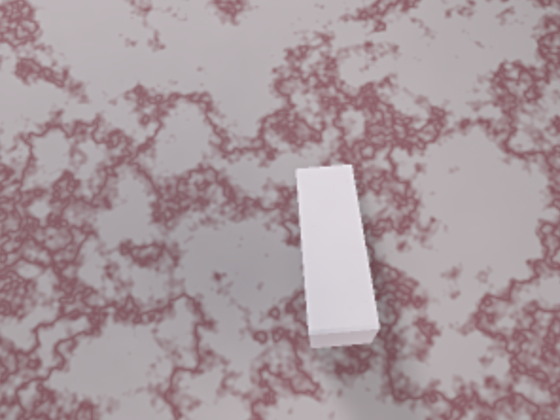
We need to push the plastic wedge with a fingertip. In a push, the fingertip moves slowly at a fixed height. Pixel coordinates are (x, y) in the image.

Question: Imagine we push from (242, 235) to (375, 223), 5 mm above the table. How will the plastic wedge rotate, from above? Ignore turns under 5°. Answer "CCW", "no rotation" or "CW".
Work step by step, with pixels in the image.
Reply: In the image, it goes mostly right.
The center of mass is at (335, 272). Projected to the push's height, it's at (334, 277).
The push's line passes above the center of mass.
Pushing right, above the center of mass, turns it clockwise.
Answer: CW
